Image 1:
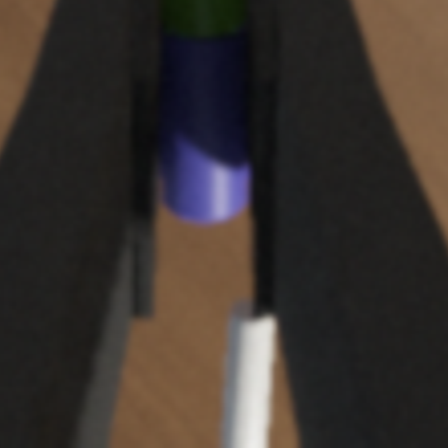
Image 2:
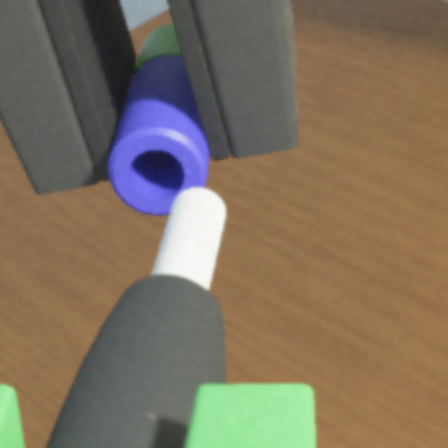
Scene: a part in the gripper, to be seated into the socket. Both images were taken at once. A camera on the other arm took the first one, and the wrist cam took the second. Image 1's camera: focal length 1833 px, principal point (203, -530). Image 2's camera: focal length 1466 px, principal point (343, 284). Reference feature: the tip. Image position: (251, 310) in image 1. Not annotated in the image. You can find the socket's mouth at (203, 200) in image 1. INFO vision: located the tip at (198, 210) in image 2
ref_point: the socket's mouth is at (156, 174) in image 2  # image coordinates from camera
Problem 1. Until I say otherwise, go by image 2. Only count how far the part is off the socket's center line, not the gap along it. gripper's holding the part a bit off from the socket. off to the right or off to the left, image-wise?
to the right
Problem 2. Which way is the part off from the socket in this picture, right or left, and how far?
Right, 3 mm
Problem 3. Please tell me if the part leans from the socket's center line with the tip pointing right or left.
Right
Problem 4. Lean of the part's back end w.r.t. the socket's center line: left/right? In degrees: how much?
Left, 3°
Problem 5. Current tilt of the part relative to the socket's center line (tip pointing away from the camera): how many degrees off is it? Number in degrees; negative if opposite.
-1
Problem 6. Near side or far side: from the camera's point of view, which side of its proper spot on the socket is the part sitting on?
Near side
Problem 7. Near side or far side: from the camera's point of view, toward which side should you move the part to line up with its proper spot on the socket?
Far side
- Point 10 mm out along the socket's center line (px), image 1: (203, 312)
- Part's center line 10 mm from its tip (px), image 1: (244, 421)
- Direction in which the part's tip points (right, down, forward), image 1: [0.06, -0.99, -0.14]
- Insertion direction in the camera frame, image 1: [0.00, -0.99, -0.14]
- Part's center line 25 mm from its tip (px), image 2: (142, 422)
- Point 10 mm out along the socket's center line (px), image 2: (143, 236)
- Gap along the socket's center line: 9 mm
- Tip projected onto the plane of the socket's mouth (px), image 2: (206, 154)
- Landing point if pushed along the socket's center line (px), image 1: (251, 205)
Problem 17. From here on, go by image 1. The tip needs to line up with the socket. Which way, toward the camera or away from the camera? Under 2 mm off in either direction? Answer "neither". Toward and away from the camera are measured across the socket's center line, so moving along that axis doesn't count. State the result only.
neither
